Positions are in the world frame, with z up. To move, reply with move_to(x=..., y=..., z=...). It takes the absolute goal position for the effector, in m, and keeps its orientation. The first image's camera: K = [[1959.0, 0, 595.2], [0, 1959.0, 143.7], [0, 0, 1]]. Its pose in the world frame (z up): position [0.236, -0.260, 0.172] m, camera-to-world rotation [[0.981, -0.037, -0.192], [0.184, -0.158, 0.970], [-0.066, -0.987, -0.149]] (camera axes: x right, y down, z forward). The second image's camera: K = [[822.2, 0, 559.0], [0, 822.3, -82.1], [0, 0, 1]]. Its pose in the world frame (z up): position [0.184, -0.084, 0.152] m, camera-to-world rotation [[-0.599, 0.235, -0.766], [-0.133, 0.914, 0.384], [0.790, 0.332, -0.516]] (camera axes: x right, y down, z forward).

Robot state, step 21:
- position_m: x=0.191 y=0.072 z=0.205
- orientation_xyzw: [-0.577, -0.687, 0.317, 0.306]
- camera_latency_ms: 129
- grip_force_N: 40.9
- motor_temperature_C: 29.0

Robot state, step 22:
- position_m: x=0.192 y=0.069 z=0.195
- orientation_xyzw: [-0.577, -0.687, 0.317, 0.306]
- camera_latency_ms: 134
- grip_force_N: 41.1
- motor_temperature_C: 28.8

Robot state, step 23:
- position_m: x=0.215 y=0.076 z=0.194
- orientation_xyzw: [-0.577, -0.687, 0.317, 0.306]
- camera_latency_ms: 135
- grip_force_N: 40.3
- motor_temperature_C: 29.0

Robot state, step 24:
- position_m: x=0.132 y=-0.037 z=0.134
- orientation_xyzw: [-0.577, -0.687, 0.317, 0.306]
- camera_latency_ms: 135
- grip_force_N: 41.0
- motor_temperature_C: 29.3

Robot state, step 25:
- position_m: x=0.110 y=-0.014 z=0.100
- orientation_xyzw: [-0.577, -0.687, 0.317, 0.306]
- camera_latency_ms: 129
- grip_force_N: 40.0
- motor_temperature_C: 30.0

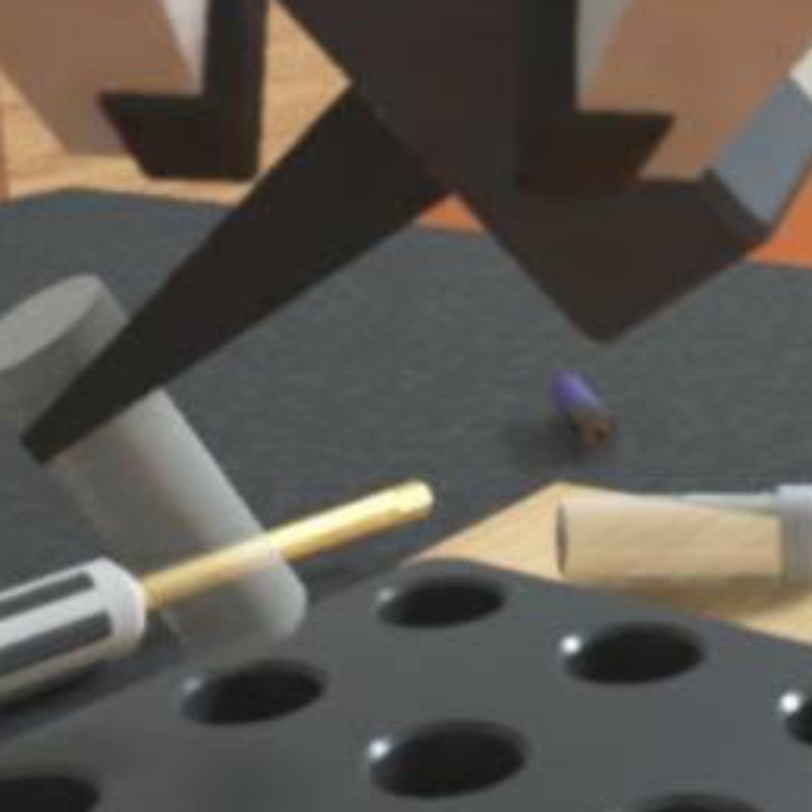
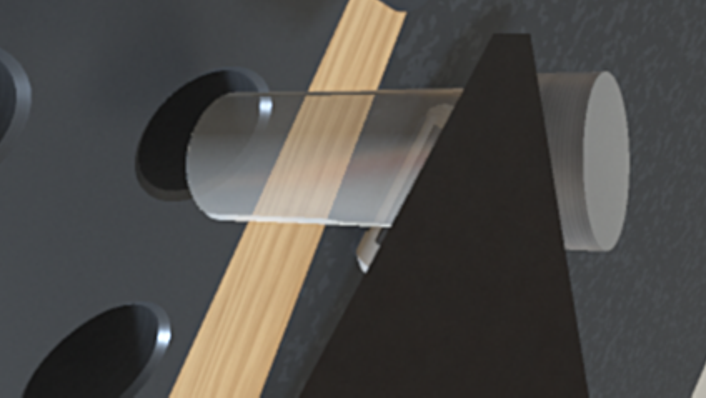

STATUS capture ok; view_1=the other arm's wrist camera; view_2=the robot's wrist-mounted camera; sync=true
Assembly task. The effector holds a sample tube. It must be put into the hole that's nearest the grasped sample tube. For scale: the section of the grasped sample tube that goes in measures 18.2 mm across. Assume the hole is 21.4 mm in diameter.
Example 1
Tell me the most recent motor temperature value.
30.0 C
